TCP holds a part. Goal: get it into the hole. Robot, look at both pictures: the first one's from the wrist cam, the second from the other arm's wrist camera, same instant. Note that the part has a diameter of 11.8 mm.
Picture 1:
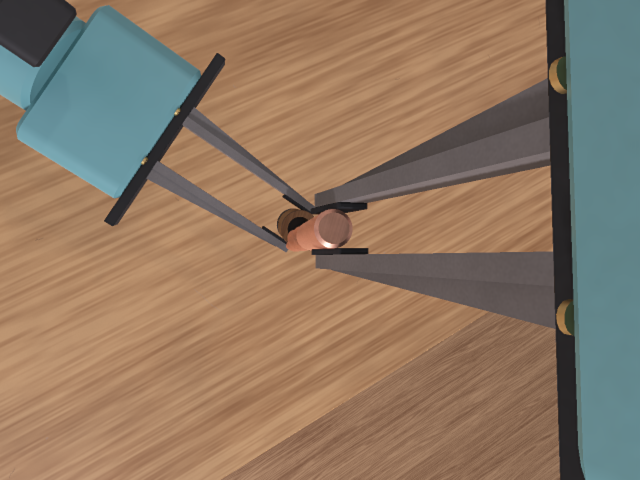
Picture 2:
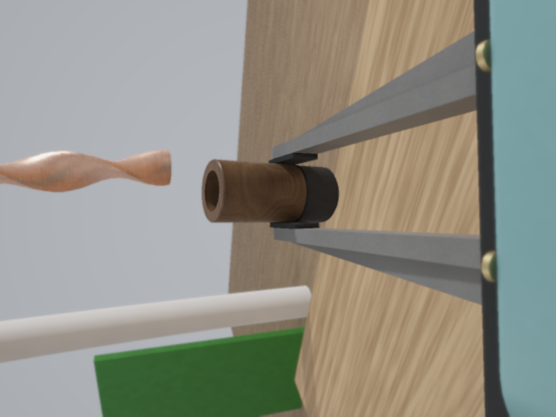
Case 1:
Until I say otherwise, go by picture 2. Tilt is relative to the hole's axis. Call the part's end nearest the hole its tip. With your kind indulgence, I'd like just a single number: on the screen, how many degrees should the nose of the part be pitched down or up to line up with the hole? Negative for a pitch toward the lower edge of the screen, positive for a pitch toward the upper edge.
-6°
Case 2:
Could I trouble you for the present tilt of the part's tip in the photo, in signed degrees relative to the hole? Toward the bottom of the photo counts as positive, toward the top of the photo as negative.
-6°
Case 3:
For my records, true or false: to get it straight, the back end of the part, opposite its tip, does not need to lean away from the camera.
False
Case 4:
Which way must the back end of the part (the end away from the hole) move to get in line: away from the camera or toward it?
Away from the camera
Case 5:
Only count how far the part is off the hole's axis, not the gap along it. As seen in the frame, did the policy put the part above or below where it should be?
Above
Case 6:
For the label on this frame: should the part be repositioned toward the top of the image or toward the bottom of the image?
Bottom
